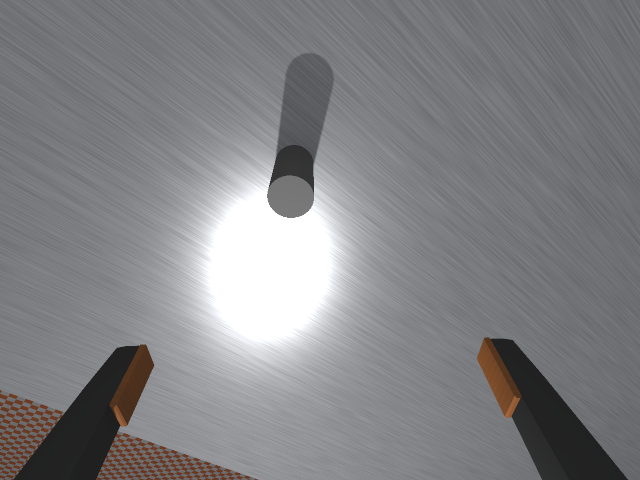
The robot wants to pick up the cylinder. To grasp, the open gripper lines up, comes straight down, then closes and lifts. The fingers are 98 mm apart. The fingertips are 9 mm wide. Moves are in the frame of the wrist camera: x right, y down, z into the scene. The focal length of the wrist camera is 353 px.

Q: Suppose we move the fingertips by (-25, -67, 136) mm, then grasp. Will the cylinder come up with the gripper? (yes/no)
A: no

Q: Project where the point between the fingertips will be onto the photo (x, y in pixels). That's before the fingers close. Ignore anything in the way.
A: (282, 190)
